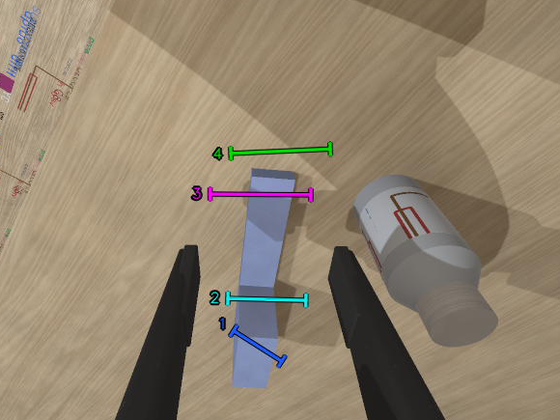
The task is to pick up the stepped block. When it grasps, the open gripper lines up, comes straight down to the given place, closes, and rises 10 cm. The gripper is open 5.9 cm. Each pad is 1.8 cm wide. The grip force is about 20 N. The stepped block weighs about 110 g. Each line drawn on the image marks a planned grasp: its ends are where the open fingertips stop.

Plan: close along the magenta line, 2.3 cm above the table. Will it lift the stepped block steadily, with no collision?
No
